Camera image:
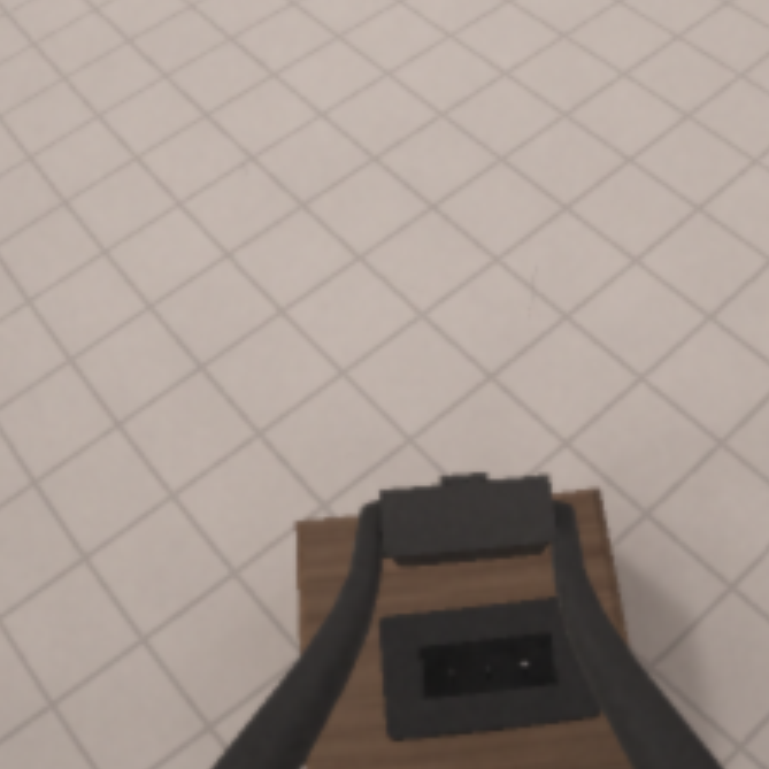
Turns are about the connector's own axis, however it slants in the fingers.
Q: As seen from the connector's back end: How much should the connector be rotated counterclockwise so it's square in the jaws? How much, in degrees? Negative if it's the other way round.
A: -6
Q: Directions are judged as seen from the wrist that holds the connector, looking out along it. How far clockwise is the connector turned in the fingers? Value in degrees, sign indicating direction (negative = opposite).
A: -6
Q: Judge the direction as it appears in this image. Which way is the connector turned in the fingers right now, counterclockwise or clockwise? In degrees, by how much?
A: 6 degrees counterclockwise
